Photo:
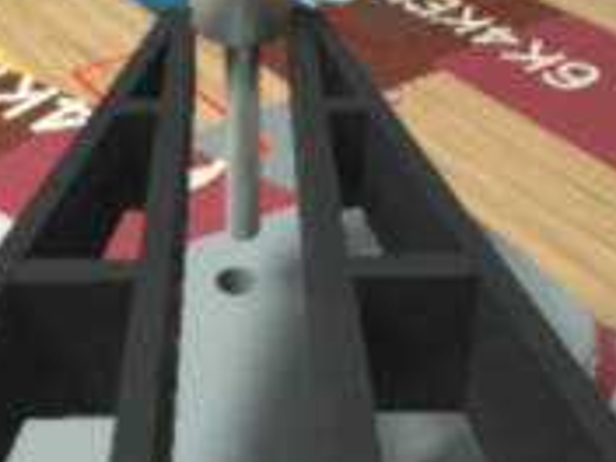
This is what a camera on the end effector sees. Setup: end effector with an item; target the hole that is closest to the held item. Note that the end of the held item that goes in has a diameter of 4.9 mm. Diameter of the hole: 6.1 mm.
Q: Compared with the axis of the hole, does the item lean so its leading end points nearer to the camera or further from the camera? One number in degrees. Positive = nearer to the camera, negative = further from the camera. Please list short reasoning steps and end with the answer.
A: Leading end at (244, 238)
30 mm back along its center line: (241, 45)
If it were straight, that would be at (242, 49)
The difference has a component of 3.8 px further from the camera
At about 3.63 px/mm, that's 3.8 / 3.63 = 1.0 mm
Its top leans asin(1.0 / 30) = 2° that way, so its leading end points nearer to the camera
Answer: 2
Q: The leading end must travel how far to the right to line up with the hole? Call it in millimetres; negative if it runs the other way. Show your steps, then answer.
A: Leading end at (244, 238), hole at (235, 280)
Gap along the axis ≈ 8.2 mm
Pushed straight in, it lands at (244, 284)
Its miss has a component of 8.4 px to the right
Scale that way ≈ 6.93 px/mm
Offset = 8.4 / 6.93 = 1.2 mm
Answer: -1.2
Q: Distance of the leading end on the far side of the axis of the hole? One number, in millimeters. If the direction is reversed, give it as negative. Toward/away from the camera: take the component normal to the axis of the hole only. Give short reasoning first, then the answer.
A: Leading end at (244, 238), hole at (235, 280)
Gap along the axis ≈ 8.2 mm
Pushed straight in, it lands at (244, 284)
Its miss has a component of 3.7 px nearer to the camera
Scale that way ≈ 4.68 px/mm
Offset = 3.7 / 4.68 = 0.8 mm
Answer: -0.8
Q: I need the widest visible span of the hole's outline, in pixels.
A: 42
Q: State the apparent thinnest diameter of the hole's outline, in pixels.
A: 28
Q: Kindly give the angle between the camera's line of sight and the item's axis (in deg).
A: 54
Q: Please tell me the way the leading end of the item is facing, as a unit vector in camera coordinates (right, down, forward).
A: [0.00, 0.92, 0.40]
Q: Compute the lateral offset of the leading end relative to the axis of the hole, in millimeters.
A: 1.5
